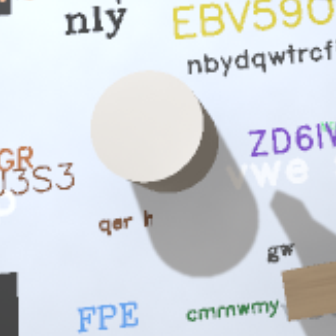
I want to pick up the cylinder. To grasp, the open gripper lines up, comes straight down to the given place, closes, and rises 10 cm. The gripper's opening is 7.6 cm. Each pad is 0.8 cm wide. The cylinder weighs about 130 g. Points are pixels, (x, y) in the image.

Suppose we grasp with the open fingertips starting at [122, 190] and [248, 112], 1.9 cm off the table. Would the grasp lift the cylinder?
Yes
